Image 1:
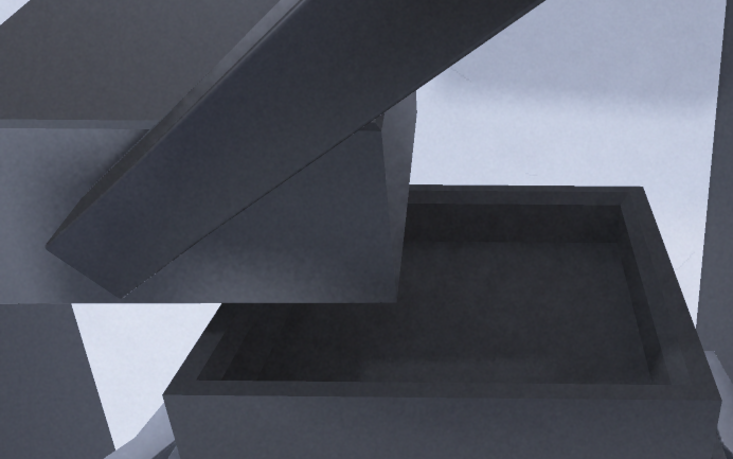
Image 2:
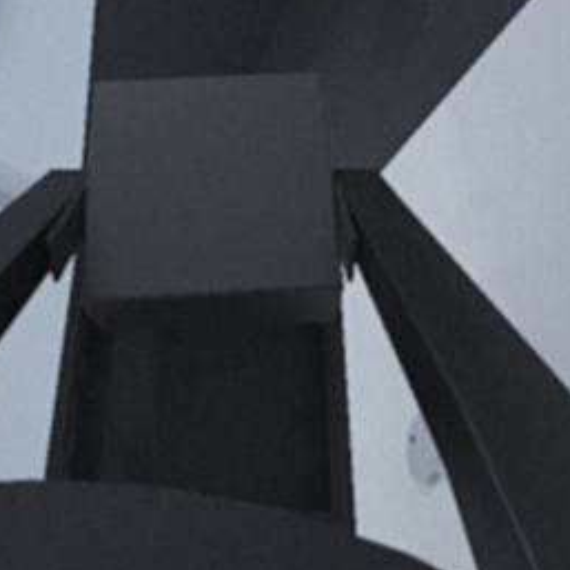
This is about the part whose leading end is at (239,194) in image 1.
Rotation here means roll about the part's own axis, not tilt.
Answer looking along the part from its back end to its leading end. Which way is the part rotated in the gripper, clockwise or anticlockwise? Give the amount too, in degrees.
3 deg anticlockwise
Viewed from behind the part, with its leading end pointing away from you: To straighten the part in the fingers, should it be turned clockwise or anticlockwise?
Clockwise
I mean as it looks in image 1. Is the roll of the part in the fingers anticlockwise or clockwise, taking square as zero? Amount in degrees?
3 deg anticlockwise
